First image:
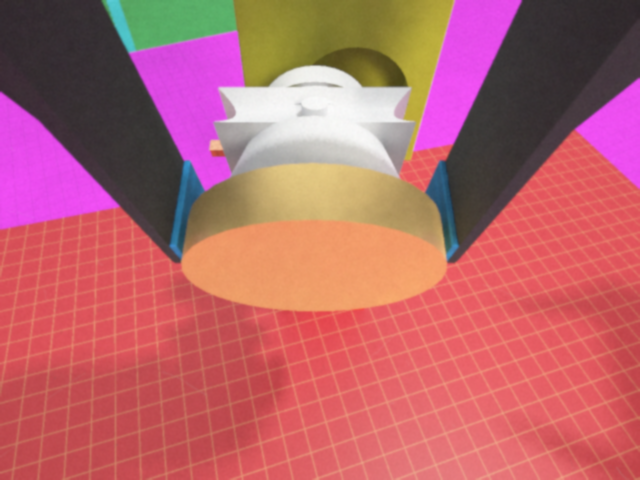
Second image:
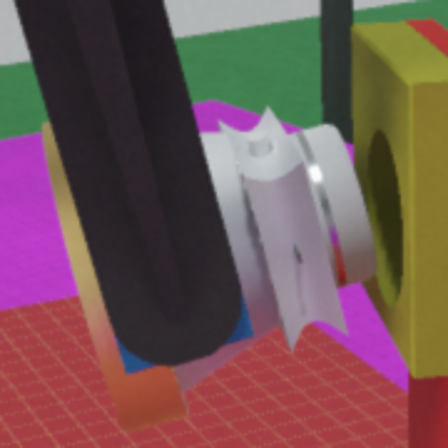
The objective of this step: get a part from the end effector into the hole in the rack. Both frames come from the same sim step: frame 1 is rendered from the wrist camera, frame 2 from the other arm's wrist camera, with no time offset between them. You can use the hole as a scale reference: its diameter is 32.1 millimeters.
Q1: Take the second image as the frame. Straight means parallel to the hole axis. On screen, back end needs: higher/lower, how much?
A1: Higher, 12°

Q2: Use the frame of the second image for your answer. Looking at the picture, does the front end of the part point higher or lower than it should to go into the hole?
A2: higher

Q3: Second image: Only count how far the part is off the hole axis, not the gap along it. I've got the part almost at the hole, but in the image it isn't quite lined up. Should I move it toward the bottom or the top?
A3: bottom

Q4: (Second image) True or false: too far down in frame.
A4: False

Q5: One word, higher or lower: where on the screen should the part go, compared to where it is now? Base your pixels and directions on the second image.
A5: lower

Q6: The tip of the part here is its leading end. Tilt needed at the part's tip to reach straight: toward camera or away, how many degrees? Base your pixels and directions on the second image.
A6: Away, 4°

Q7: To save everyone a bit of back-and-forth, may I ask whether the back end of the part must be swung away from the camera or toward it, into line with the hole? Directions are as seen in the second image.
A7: Toward

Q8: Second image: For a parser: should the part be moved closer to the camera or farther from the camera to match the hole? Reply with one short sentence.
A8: It should be moved closer to the camera.

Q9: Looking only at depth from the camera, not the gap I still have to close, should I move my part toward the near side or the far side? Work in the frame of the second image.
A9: Toward the near side.
